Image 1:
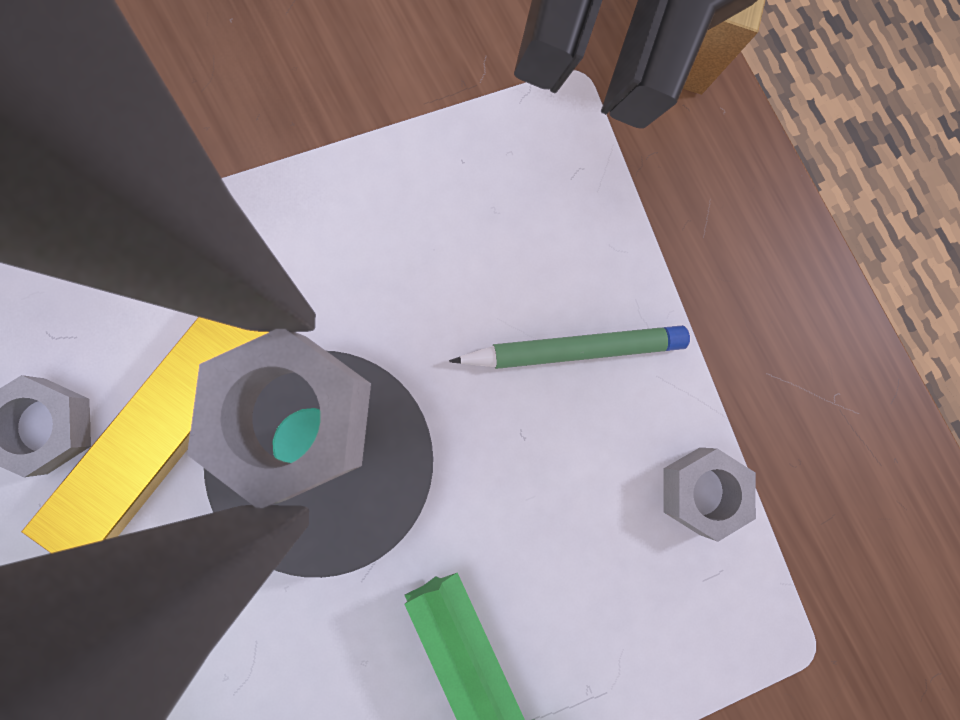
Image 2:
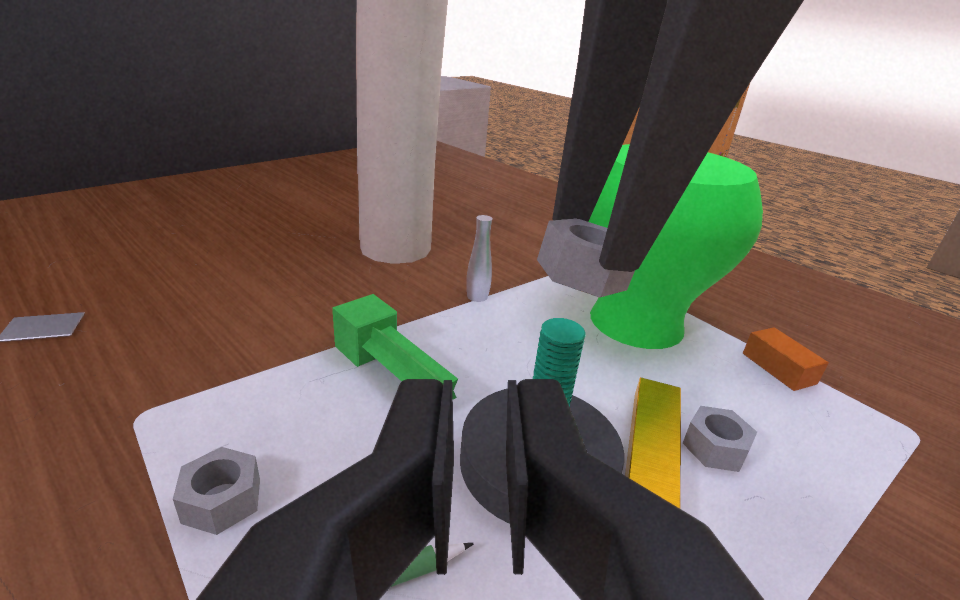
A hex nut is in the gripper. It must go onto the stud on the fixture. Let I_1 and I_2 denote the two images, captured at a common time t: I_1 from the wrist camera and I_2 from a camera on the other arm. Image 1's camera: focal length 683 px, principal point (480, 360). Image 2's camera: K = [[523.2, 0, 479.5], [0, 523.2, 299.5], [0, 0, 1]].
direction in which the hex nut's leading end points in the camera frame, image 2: [-0.23, 0.87, 0.44]
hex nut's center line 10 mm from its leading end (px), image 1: (282, 417)
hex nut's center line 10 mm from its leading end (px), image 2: (589, 252)
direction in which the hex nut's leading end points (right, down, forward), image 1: [0.05, 0.09, 1.00]
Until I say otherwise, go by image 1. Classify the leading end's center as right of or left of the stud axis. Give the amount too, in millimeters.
1.0 mm right
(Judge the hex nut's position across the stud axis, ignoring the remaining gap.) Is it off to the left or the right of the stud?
right
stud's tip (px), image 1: (309, 444)
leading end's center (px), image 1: (296, 417)
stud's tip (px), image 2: (563, 328)
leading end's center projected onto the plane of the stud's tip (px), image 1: (313, 419)
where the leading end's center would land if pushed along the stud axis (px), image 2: (568, 338)
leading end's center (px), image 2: (581, 275)
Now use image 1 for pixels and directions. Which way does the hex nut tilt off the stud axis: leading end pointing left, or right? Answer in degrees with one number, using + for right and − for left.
9.3
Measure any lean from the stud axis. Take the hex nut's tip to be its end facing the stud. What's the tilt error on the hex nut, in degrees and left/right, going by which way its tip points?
9.3° right
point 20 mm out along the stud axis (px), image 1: (298, 446)
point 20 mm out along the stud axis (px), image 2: (571, 288)
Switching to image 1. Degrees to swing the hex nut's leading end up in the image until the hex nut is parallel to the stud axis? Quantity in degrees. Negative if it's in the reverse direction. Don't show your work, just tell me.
-0.6
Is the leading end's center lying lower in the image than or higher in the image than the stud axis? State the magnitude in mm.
6.9 mm higher
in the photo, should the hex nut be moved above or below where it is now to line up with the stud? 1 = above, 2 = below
2
